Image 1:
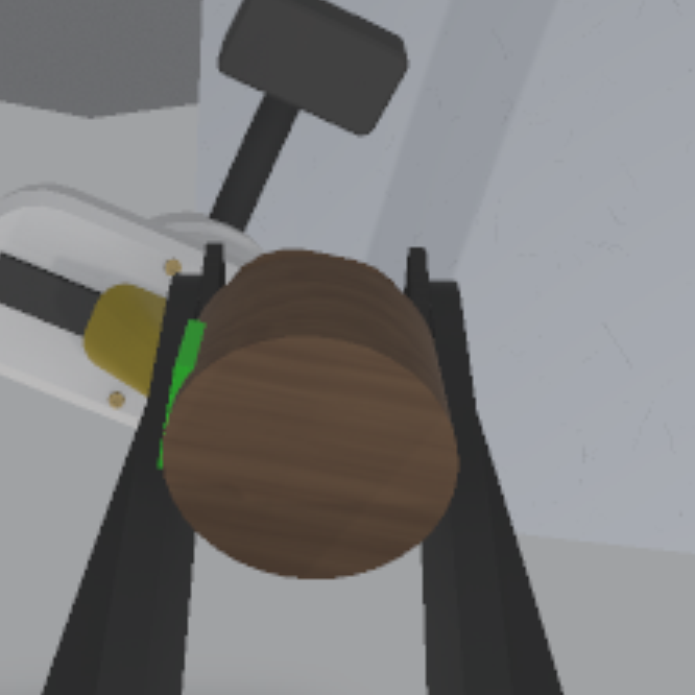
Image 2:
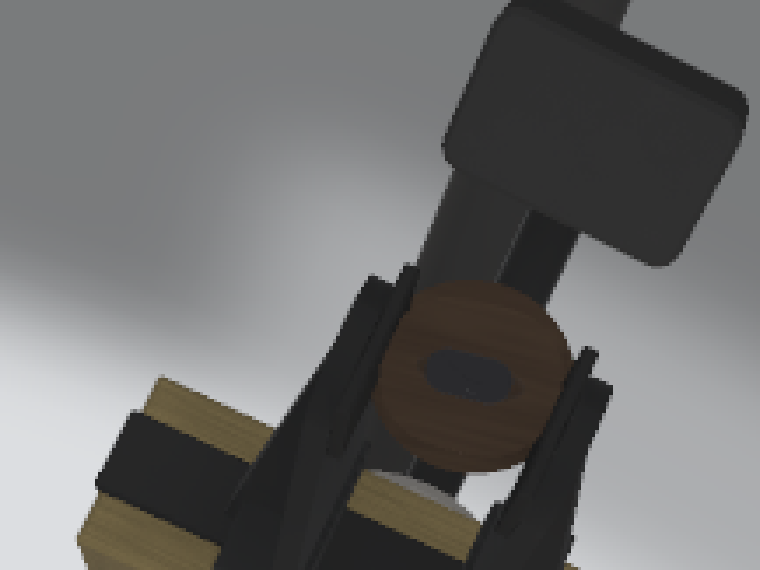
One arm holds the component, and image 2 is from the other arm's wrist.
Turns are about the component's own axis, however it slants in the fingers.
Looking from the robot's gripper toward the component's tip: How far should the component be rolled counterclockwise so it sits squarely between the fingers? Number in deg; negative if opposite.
10.6

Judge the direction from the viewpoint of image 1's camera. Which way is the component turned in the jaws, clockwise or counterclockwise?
clockwise

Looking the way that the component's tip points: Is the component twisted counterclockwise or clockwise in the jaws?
clockwise

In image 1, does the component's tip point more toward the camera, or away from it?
away
